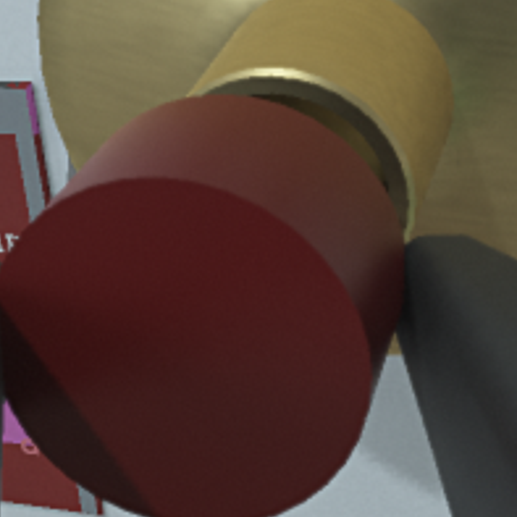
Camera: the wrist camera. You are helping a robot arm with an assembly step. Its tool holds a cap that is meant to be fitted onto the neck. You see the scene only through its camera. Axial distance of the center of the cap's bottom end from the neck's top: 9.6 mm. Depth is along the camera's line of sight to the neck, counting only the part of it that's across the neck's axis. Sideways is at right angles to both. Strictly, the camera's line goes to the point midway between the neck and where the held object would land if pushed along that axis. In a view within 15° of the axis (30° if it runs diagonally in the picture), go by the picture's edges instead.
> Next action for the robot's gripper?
Swing the cap's back end 6 degrees further from the camera, pivoting on its leading end. Move the cap 1 mm to the right and 1 mm nearer to the camera. Then guide it straight on.
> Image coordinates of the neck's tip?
[280, 196]
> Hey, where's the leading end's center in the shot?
[233, 259]
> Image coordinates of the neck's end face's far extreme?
[228, 287]
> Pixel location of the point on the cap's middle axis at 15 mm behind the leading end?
[178, 353]
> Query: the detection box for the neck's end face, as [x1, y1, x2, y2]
[158, 75, 408, 304]
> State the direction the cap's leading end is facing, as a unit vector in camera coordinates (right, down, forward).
[0.30, -0.46, 0.84]
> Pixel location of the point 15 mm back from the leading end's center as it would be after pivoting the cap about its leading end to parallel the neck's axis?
[170, 371]
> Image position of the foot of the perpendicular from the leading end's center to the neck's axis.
[247, 255]
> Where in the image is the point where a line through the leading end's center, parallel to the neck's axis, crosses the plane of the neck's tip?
[267, 200]
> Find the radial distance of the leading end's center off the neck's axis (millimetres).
1 mm
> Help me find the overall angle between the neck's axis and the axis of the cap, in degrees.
6 degrees
